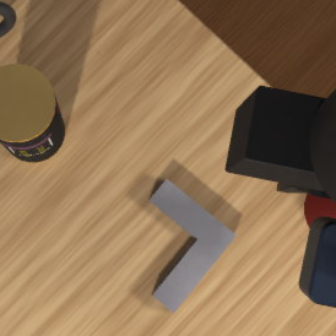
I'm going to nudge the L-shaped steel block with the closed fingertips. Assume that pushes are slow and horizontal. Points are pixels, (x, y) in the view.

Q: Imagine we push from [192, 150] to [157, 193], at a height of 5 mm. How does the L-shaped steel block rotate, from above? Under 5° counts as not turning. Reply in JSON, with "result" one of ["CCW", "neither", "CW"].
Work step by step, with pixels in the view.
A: In the view, it goes mostly down.
The center of mass is at [188, 243].
The push's line passes left of the center of mass.
Pushing down, left of the center of mass, turns it counterclockwise.
Answer: {"result": "CCW"}
